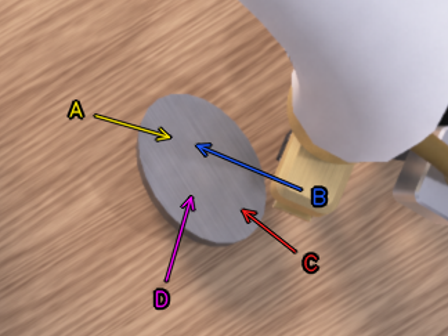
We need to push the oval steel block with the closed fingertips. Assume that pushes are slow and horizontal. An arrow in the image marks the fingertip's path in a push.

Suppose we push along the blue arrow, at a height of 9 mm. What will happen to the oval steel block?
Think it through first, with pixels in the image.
The push goes from (300, 189) to (197, 145).
In the image, it goes mostly left.
The center of mass is at (199, 171).
The push's line passes above the center of mass.
Pushing left, above the center of mass, turns it counterclockwise.
Answer: It slides, and turns counterclockwise by about 15° (seen from above).
